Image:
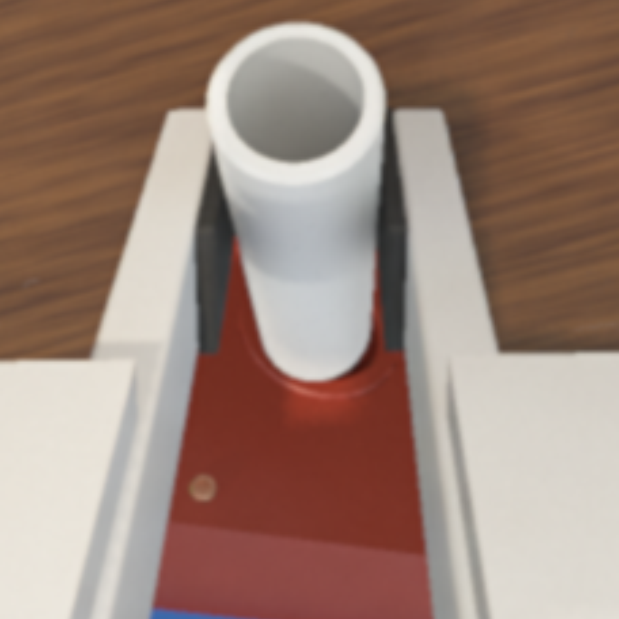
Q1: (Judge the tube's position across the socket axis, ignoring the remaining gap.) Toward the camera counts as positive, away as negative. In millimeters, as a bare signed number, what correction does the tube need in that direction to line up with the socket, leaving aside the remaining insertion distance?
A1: -18.3
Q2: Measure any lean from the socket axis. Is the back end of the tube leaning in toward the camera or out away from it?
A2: toward
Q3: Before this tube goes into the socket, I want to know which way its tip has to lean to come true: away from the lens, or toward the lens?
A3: Toward the lens
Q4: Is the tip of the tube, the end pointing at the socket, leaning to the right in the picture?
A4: Yes
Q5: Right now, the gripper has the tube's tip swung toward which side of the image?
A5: Right
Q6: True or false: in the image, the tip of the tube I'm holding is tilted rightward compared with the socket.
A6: True
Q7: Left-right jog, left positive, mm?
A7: -1.0 mm
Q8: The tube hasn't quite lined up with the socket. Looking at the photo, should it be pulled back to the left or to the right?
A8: It should be pulled back to the right.
